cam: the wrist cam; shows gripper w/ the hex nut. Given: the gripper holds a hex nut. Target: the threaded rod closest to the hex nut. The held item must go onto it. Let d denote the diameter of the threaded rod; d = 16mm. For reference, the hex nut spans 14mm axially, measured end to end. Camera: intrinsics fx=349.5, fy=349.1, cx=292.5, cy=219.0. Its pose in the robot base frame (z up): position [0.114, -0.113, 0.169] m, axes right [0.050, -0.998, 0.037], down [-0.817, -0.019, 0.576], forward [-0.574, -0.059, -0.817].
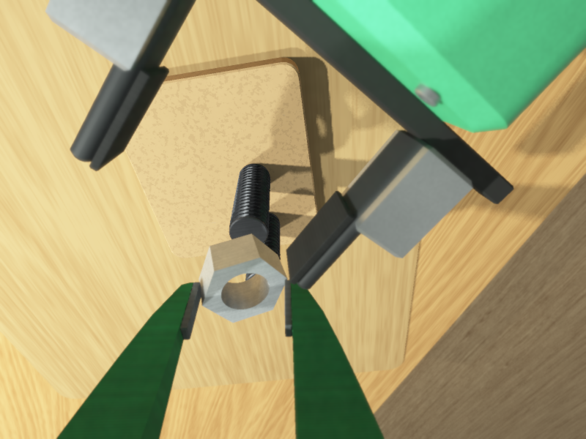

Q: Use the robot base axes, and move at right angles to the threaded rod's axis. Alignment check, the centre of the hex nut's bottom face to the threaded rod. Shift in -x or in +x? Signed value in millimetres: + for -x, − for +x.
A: -4.0
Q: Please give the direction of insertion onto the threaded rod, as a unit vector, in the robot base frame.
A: [0.00, 0.00, -1.00]
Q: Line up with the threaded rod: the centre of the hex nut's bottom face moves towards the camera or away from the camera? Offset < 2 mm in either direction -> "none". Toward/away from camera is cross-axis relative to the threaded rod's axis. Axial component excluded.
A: towards
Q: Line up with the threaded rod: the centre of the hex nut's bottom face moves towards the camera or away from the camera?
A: towards
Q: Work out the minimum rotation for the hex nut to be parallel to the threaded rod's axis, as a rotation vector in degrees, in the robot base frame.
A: [-15, -2, 0]
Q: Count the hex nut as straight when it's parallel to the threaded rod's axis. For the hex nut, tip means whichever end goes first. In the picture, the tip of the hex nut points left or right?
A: left
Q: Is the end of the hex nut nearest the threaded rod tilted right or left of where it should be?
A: left
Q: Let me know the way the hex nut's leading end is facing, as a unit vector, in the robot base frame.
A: [-0.03, 0.25, -0.97]
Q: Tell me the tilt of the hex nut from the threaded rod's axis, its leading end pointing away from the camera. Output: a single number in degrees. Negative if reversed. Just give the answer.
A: +4
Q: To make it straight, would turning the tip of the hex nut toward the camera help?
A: Yes
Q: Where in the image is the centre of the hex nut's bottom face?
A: (238, 266)
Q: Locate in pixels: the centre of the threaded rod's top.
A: (248, 233)
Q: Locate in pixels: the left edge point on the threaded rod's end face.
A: (230, 231)
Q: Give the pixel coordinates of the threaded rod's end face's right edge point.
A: (266, 235)
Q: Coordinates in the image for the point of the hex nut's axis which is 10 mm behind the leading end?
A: (243, 284)
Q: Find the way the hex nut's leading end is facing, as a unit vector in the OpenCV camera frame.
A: [-0.29, -0.54, 0.79]
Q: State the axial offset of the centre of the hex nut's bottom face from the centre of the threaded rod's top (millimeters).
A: 14.4 mm
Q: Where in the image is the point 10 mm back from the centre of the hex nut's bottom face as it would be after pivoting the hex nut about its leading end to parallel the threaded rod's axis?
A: (236, 285)
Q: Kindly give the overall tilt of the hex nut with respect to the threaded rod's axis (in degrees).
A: 15 deg
